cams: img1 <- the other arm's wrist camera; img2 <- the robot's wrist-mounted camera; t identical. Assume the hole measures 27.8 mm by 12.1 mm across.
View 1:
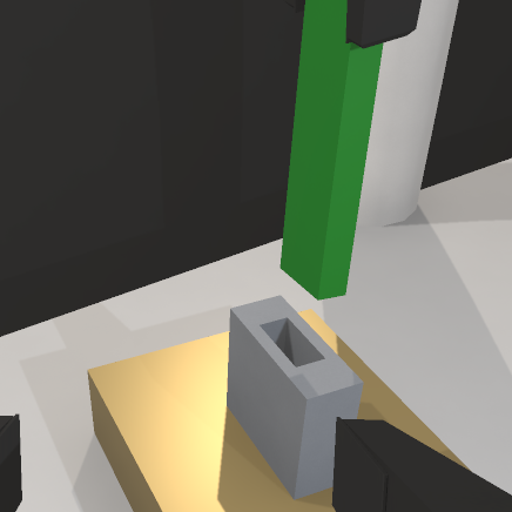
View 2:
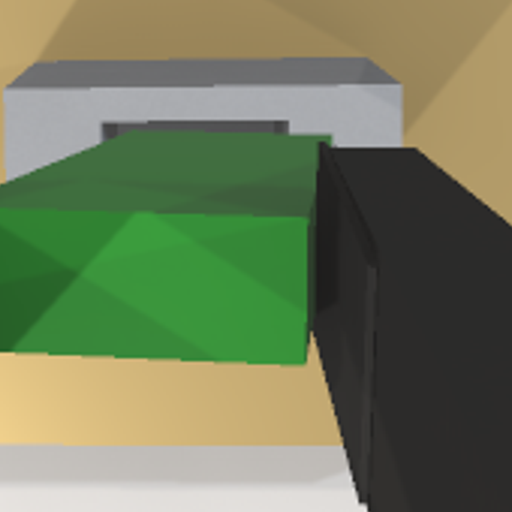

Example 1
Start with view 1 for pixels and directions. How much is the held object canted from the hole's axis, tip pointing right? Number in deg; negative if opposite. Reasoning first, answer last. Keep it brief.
Tip at (311, 281)
50 mm back along its center line: (329, 134)
If it were straight, that would be at (328, 140)
The difference has a component of 0.6 px right
At about 3.36 px/mm, that's 0.6 / 3.36 = 0.2 mm
Its rear end leans asin(0.2 / 50) = 0° that way
Answer: 0

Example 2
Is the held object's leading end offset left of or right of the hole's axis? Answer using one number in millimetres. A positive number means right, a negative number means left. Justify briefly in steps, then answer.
Tip at (311, 281), hole at (291, 341)
Gap along the axis ≈ 28.5 mm
Pushed straight in, it lands at (303, 346)
Its miss has a component of 13.0 px right
Scale that way ≈ 2.76 px/mm
Offset = 13.0 / 2.76 = 4.7 mm
Answer: 4.7

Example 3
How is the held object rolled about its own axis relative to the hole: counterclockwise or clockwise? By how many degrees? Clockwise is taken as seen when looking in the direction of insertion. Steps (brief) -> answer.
Across its tip, its midline runs from (298, 283) to (325, 278)
Matched to the hole, that would run from (298, 283) to (324, 278)
So it's rolled about 1° clockwise
Answer: clockwise, 1 degree

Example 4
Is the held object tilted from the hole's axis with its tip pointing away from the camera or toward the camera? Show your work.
Tip at (311, 281)
50 mm back along its center line: (329, 134)
If it were straight, that would be at (328, 140)
The difference has a component of 7.8 px away from the camera
At about 1.34 px/mm, that's 7.8 / 1.34 = 5.8 mm
Its rear end leans asin(5.8 / 50) = 7° that way, so its tip points toward the camera
Answer: toward
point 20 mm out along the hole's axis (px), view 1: (296, 296)
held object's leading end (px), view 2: (230, 172)
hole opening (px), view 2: (195, 161)
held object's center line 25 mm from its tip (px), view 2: (214, 189)
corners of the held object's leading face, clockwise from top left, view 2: (132, 130), (332, 134), (330, 215), (131, 209)
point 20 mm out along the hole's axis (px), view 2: (195, 181)
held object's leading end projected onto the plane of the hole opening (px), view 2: (226, 144)
